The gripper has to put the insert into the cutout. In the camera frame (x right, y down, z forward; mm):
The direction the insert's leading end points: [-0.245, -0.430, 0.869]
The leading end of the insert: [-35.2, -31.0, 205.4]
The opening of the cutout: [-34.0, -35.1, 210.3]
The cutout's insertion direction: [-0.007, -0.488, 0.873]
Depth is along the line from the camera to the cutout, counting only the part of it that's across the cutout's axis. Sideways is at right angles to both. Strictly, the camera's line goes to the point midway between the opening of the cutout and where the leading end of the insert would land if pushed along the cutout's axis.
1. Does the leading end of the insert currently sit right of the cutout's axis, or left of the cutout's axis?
Left
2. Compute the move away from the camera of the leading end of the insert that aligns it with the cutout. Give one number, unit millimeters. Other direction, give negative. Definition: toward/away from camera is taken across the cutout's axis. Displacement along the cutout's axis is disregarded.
-2
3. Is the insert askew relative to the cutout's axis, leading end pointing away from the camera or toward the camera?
Away
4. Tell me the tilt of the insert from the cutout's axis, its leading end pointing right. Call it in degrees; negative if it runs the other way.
-11.3
